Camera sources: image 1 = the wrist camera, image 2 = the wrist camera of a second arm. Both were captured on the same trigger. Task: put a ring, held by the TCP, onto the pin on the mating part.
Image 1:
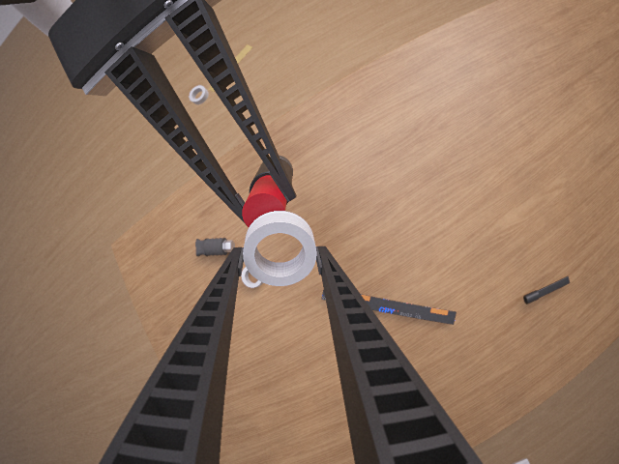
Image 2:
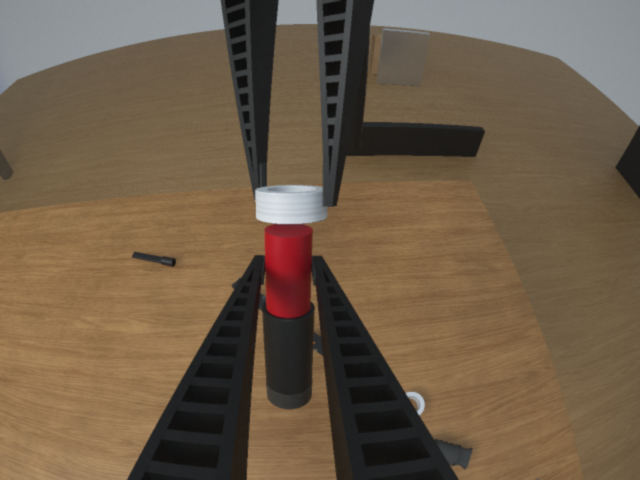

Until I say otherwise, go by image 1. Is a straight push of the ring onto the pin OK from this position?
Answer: No. Tilt the ring's back end 4° left, pivoting on its leading end. Shift the ring 10.3 mm left and 12.3 mm towards the camera. Then slide it straight on.
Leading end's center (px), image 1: x=279, y=242
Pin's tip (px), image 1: x=263, y=214
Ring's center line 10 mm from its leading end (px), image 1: x=279, y=252
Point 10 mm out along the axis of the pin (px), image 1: x=261, y=221
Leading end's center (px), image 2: x=291, y=216
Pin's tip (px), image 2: x=288, y=229
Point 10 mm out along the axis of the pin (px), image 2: x=288, y=206
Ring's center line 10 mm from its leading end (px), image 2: x=291, y=195
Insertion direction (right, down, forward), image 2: [-0.03, 0.95, 0.32]
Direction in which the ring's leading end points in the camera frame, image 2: [0.00, 0.97, 0.25]
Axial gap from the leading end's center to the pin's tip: 1.3 mm
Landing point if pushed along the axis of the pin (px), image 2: x=291, y=219
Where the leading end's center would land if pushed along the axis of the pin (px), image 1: x=279, y=241
